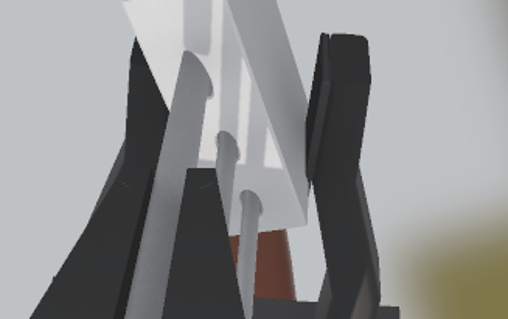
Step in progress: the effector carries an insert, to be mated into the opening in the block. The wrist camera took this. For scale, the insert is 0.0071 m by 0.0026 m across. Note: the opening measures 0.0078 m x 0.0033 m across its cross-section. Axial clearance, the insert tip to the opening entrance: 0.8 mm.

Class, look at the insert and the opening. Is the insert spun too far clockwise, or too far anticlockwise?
anticlockwise
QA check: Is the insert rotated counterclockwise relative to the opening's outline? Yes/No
Yes
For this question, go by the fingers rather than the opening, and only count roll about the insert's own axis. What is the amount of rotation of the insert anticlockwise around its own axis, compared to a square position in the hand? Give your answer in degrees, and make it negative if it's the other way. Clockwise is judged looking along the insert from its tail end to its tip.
30.6
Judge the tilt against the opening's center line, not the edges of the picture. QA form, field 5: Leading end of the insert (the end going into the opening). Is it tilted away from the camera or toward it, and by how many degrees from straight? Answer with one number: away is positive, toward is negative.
17.4°
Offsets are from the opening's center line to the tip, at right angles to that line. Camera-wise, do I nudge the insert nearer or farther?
farther
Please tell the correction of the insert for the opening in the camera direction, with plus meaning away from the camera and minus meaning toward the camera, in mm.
+3.8 mm
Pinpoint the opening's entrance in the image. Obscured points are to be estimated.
(201, 81)
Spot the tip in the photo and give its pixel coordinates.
(196, 66)
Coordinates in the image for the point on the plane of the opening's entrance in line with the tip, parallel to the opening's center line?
(196, 63)
